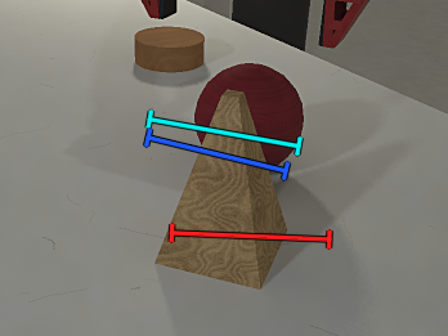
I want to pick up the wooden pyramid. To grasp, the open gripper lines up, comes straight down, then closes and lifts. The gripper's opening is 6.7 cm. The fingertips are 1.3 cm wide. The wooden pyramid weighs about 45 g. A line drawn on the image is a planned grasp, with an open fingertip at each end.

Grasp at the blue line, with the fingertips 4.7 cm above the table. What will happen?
It's held firmly, and lifts cleanly.
